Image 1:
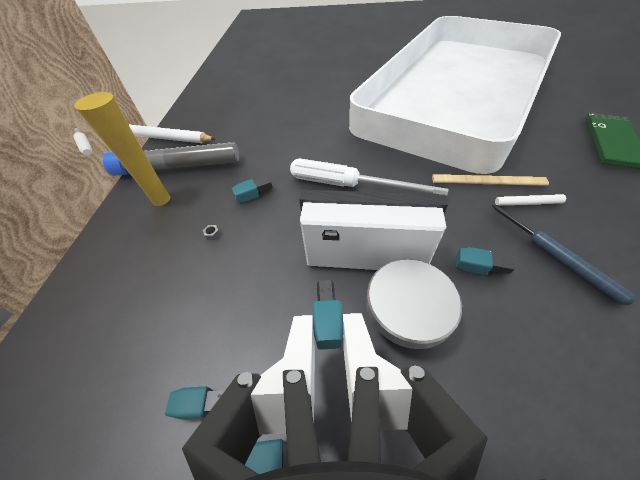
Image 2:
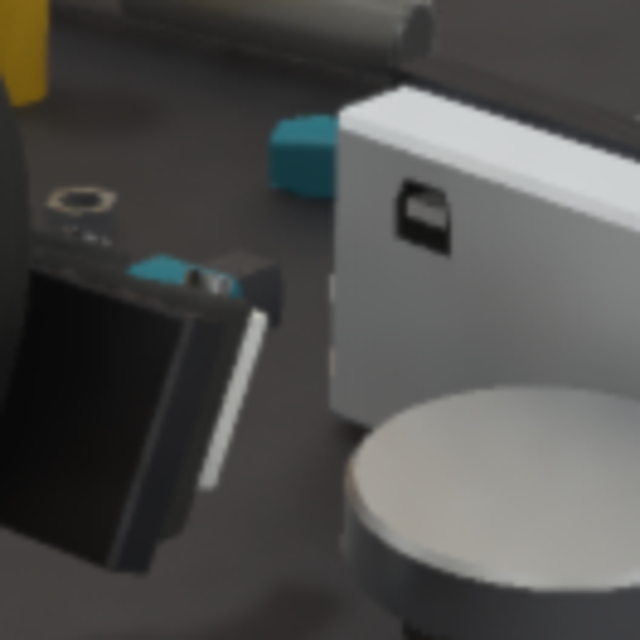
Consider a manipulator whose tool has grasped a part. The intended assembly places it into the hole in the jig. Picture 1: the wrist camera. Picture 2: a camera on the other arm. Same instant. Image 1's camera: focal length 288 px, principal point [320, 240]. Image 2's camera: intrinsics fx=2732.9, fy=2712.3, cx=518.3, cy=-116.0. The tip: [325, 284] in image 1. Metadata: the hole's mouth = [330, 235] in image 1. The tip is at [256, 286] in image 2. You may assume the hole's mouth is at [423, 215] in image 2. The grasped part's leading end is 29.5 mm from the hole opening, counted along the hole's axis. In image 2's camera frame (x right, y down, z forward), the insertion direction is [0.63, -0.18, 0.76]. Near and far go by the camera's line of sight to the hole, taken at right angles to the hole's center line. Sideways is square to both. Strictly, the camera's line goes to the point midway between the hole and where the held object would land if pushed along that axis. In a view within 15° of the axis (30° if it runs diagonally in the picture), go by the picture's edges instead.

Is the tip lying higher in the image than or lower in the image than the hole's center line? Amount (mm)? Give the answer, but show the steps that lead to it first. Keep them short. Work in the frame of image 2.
Tip at [256, 286], hole at [423, 215]
Gap along the axis ≈ 29.5 mm
Pushed straight in, it lands at [423, 216]
Its miss has a component of 0.6 px down in the image
Scale that way ≈ 8.06 px/mm
Offset = 0.6 / 8.06 = 0.1 mm
=> 0.1 mm lower
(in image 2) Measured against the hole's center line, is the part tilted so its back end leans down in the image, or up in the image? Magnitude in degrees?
1 degree up
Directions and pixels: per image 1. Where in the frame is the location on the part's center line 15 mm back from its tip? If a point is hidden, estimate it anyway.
[327, 312]
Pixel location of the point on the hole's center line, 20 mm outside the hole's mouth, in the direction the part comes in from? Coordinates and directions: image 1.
[327, 267]
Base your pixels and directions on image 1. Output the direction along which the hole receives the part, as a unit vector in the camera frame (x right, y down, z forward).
[0.11, -0.79, 0.60]
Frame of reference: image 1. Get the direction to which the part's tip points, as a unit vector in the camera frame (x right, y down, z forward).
[-0.04, -0.71, 0.70]
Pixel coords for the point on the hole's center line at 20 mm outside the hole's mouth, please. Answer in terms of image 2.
[312, 261]
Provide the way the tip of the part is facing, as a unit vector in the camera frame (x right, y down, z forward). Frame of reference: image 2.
[0.48, -0.10, 0.87]
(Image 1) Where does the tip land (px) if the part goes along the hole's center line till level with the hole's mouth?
[330, 235]
